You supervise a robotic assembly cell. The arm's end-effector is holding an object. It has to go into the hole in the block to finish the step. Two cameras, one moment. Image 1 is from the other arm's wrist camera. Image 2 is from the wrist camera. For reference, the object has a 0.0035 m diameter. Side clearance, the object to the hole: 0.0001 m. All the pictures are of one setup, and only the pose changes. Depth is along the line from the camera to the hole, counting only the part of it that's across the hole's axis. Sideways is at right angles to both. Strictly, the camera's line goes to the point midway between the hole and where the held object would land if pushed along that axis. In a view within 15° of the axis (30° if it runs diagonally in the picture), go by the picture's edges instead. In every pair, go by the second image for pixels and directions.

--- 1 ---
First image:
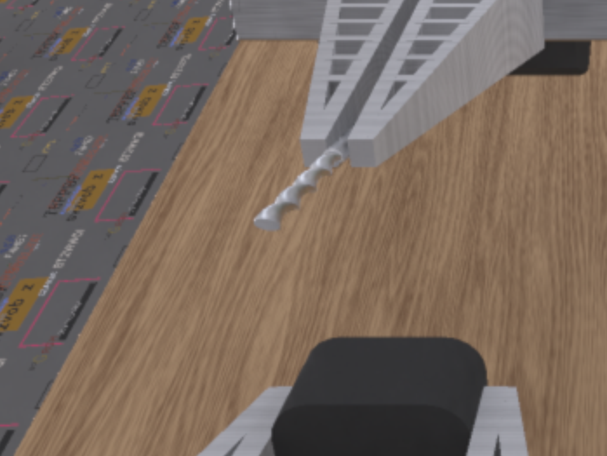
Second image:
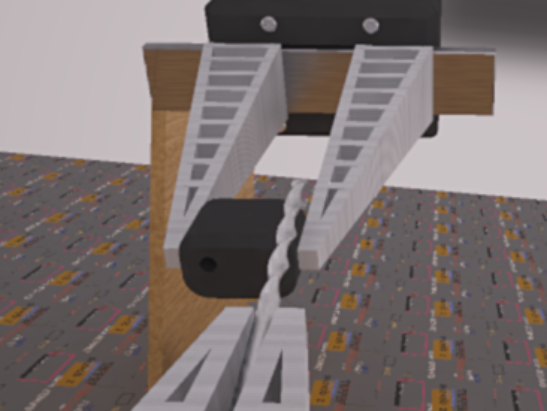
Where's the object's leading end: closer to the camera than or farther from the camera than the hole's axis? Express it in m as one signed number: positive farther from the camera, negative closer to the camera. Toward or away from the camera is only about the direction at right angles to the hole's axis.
-0.0286
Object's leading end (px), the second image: (299, 181)
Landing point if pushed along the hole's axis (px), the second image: (301, 176)
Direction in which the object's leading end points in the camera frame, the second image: [-0.02, -0.58, 0.82]

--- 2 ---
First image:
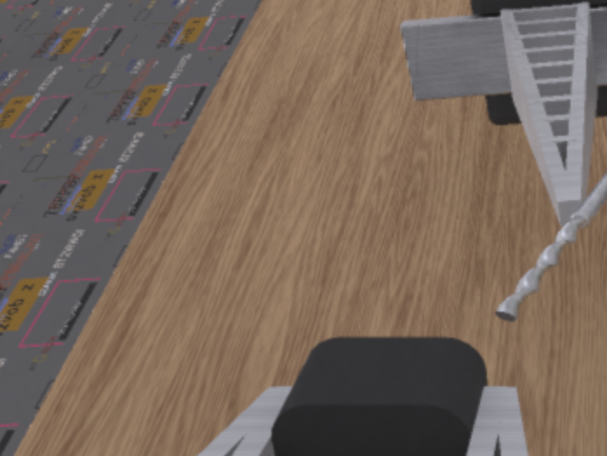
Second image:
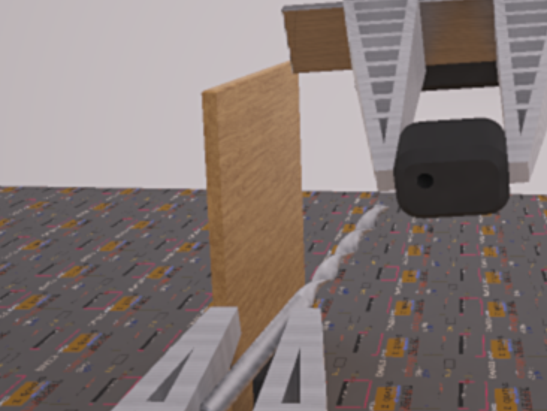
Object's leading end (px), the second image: (381, 207)
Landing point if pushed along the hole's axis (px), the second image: (387, 179)
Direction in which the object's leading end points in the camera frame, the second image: [0.31, -0.44, 0.84]

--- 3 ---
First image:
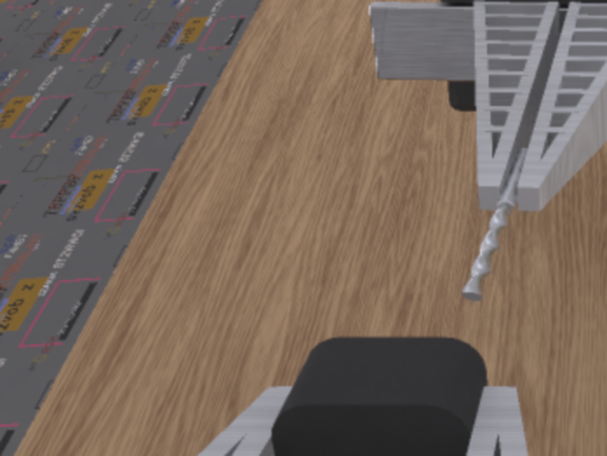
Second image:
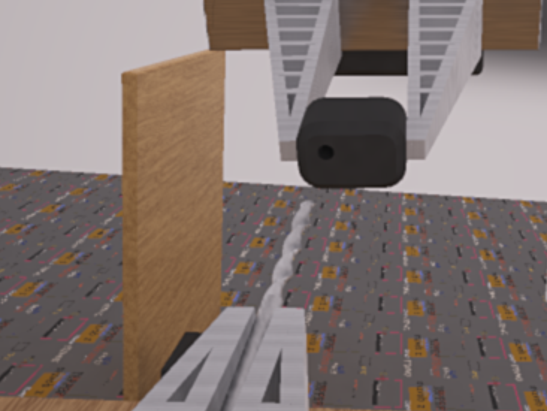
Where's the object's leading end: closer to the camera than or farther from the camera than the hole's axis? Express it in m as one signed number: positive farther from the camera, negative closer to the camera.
0.0017
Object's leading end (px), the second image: (308, 203)
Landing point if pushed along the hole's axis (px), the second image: (319, 157)
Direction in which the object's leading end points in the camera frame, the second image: [0.00, -0.46, 0.89]

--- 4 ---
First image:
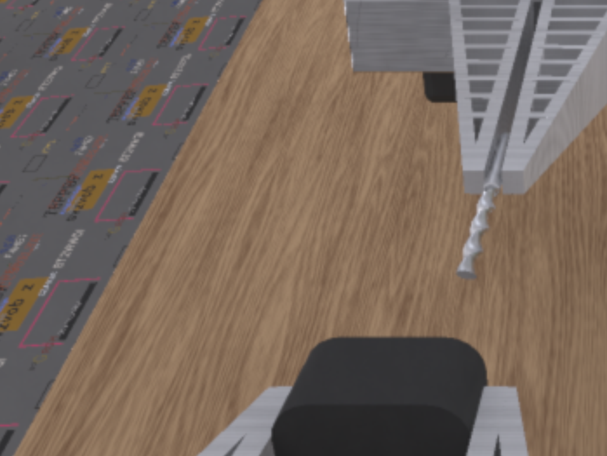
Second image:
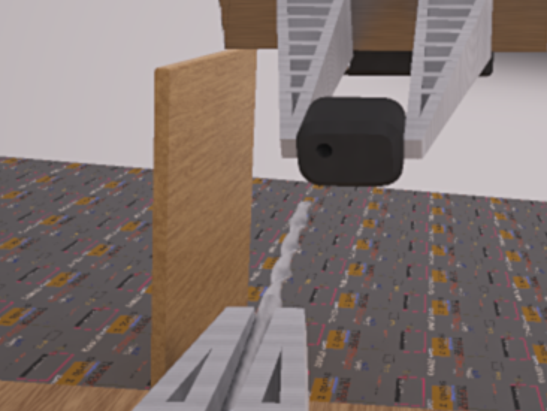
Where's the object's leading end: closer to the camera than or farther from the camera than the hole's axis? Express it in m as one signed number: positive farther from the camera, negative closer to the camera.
-0.0001
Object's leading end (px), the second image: (305, 204)
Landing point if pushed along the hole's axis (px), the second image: (324, 150)
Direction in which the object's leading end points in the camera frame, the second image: [-0.01, -0.45, 0.89]

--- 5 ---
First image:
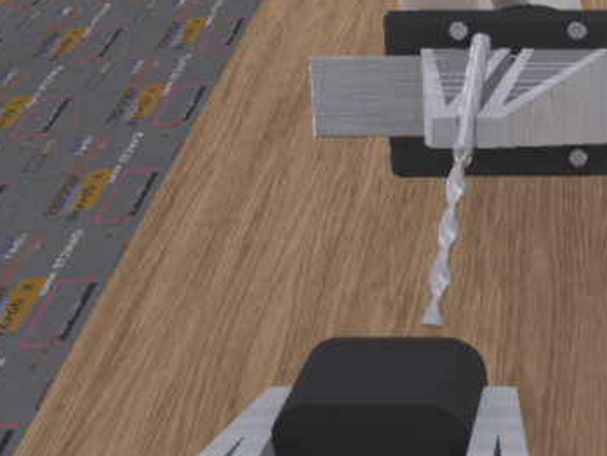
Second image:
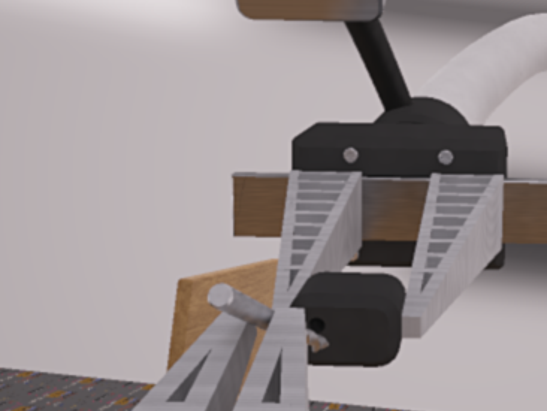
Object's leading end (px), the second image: (320, 345)
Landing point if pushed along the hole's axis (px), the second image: (329, 325)
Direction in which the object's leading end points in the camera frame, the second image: [0.05, 0.31, 0.95]
